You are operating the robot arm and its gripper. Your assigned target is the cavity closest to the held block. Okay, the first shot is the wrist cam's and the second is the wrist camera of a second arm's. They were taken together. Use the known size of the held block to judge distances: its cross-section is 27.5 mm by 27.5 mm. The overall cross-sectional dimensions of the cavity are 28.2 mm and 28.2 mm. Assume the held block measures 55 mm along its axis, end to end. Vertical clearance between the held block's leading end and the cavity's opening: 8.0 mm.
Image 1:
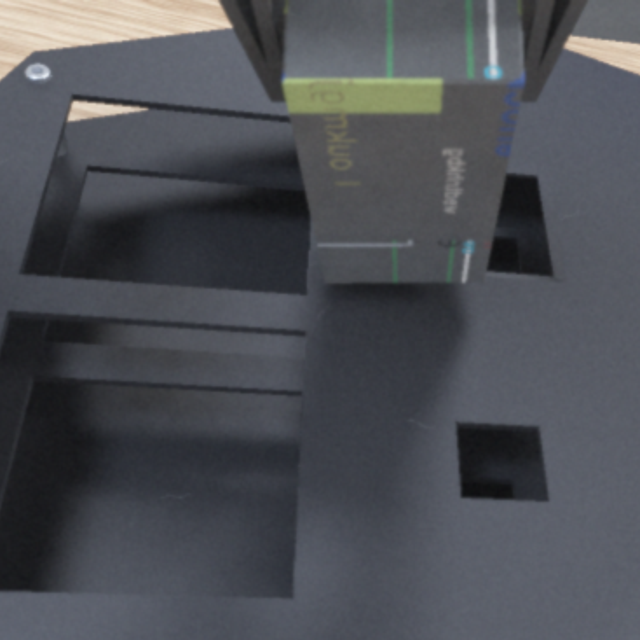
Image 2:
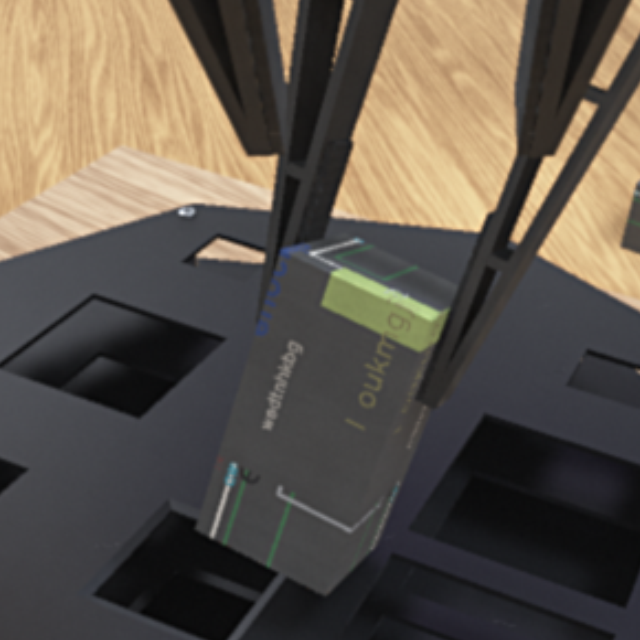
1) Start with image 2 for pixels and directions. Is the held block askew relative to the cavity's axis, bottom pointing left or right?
left
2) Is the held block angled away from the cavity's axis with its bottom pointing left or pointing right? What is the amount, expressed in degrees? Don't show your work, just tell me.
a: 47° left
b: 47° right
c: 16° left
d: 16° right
c
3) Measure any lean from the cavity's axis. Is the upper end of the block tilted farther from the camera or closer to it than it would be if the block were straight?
farther
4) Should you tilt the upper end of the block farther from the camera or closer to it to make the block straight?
closer
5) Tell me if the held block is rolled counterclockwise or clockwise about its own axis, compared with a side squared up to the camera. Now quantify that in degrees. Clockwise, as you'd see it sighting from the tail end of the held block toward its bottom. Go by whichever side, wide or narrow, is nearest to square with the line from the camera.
clockwise, 16°
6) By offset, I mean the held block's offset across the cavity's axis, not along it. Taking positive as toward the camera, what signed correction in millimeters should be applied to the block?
+0.9 mm
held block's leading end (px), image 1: [404, 212]
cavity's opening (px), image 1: [476, 214]
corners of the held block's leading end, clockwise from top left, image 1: [328, 144], [479, 144], [483, 283], [325, 283]
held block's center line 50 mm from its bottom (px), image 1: [403, 10]
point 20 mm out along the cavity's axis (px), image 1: [499, 129]
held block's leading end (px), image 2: [290, 538]
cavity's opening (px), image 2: [195, 571]
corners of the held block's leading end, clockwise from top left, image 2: [195, 530], [260, 485], [377, 545], [325, 597]
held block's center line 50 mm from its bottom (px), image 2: [375, 298]
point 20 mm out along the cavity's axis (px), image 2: [191, 493]
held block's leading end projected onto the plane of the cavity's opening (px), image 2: [289, 567]
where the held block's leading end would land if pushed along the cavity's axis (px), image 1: [398, 244]
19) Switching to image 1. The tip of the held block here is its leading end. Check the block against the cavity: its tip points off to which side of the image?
Right
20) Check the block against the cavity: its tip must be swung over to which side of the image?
Left
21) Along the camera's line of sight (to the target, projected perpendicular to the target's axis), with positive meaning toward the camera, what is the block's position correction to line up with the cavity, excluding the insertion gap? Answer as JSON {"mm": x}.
{"mm": -12.7}
